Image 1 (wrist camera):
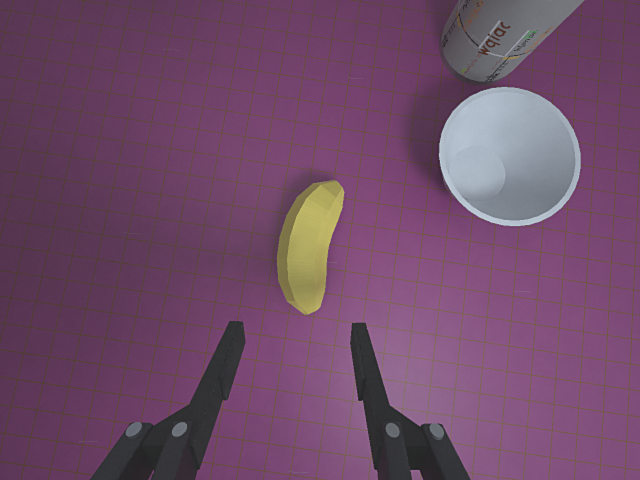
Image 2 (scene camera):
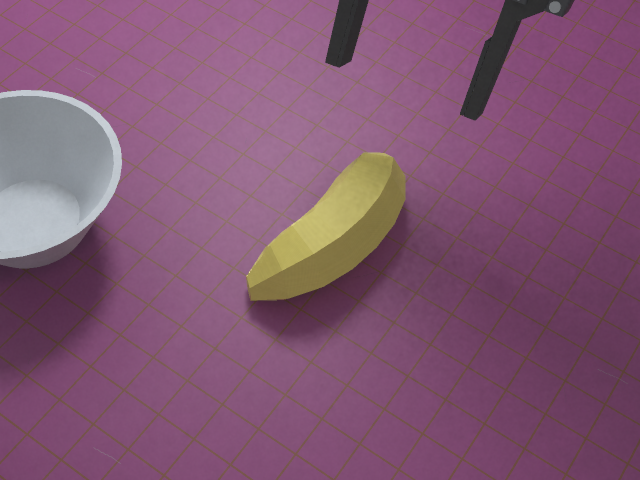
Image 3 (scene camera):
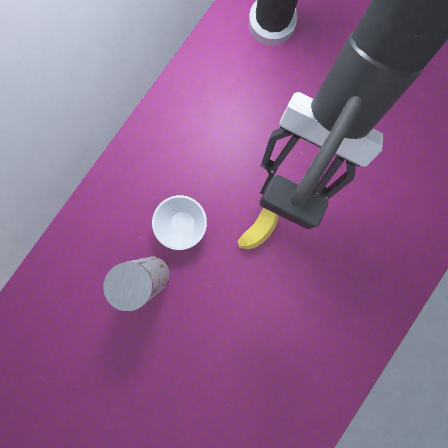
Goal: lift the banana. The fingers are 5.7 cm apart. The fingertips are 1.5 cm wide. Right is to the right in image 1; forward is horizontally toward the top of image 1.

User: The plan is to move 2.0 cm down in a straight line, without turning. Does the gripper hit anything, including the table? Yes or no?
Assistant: No
